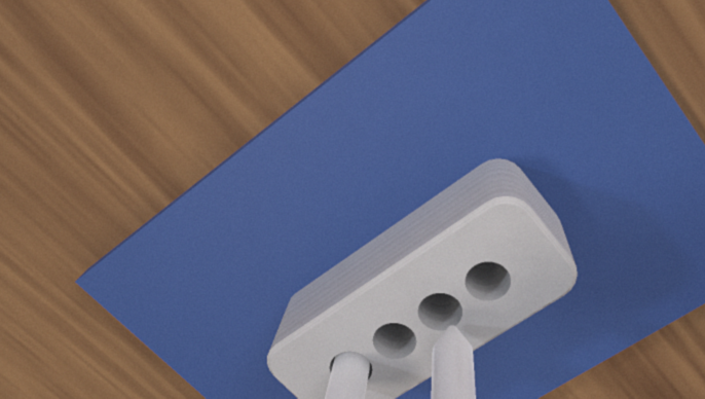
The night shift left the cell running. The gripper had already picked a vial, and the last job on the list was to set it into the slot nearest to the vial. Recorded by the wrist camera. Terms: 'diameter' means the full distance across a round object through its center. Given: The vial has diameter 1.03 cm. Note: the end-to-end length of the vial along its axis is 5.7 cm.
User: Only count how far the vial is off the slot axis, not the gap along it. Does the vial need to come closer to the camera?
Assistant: Yes.

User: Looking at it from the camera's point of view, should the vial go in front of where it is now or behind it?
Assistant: front

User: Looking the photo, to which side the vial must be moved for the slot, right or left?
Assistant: Left

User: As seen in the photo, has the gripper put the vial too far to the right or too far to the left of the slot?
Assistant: It has put it too far to the right.
